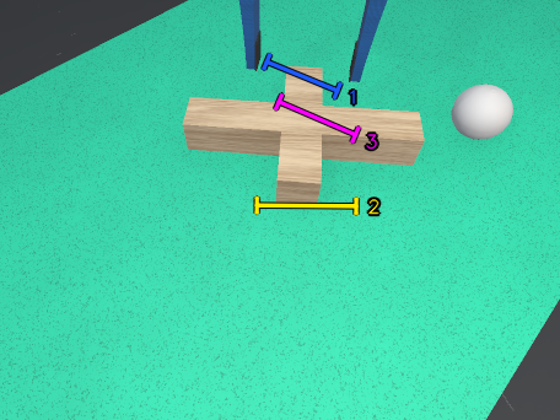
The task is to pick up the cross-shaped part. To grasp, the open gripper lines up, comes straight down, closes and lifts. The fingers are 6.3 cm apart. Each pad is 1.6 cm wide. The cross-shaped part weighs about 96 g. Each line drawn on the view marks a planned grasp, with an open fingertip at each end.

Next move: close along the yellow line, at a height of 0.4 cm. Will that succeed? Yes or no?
Yes
